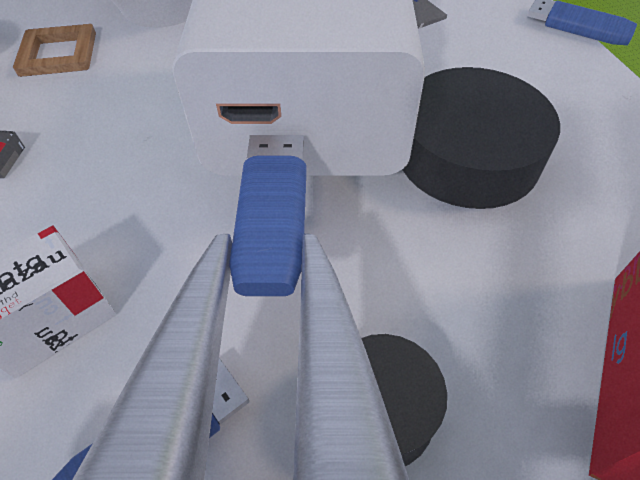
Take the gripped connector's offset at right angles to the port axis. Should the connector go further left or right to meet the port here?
left
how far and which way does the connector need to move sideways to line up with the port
7.8 mm left
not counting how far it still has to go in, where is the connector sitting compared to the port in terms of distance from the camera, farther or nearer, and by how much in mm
farther, 6.4 mm
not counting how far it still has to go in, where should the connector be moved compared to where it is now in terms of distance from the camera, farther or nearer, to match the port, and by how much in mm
nearer, 6.4 mm
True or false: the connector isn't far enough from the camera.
False
